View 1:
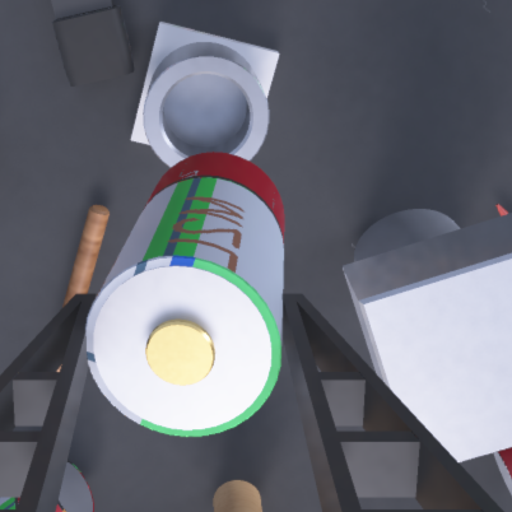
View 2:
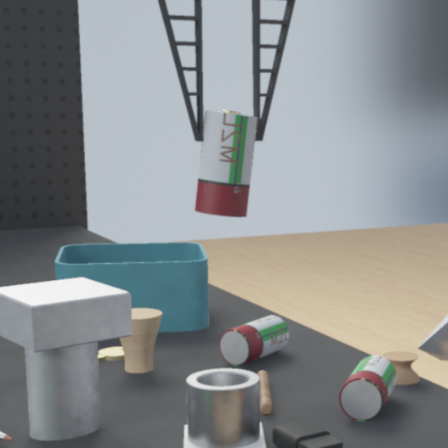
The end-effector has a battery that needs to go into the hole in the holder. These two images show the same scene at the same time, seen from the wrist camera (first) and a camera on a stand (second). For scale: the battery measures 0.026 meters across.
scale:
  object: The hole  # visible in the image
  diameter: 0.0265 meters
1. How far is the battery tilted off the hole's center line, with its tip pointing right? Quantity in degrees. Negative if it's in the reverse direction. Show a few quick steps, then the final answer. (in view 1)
Tip at [216, 216]
50 mm back along its center line: [181, 350]
If it were straight, that would be at [229, 349]
The difference has a component of 48.6 px left
At about 7.71 px/mm, that's 48.6 / 7.71 = 6.3 mm
Its rear end leans asin(6.3 / 50) = 7° that way, so its tip points right
=> +7

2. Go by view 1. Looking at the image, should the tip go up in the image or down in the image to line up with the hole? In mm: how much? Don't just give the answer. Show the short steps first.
Tip at [216, 216], hole at [206, 118]
Gap along the axis ≈ 86.0 mm
Pushed straight in, it lands at [206, 118]
Its miss has a component of 0.0 px up in the image
Scale that way ≈ 3.26 px/mm
Offset = 0.0 / 3.26 = 0.0 mm
=> 0.0 mm
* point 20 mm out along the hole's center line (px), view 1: [207, 134]
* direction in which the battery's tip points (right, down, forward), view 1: [0.13, -0.22, 0.97]
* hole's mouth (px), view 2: [223, 378]
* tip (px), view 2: [220, 214]
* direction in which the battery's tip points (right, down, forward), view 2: [-0.13, 0.98, 0.15]
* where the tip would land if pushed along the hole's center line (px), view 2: [223, 378]

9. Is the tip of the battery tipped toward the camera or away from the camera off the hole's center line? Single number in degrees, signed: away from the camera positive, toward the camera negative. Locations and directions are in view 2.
-2
